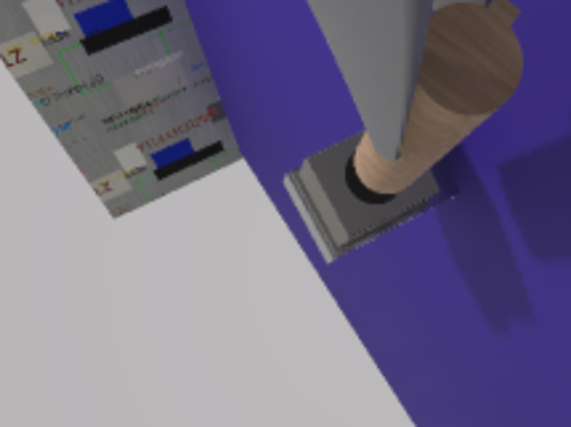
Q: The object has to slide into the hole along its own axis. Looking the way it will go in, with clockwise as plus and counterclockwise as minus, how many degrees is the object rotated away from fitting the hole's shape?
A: -25.8°
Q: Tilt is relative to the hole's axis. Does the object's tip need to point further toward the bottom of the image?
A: Yes
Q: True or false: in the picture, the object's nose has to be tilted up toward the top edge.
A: False
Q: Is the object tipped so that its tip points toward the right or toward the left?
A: Its tip points toward the right.
